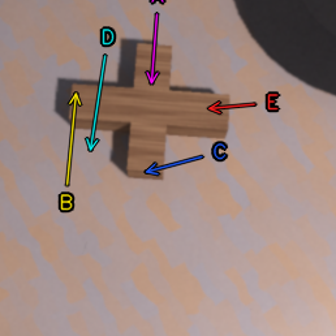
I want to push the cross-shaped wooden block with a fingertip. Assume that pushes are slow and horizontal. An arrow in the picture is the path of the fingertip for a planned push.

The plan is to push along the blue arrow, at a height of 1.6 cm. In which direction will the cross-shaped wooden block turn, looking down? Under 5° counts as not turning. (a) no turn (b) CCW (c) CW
c
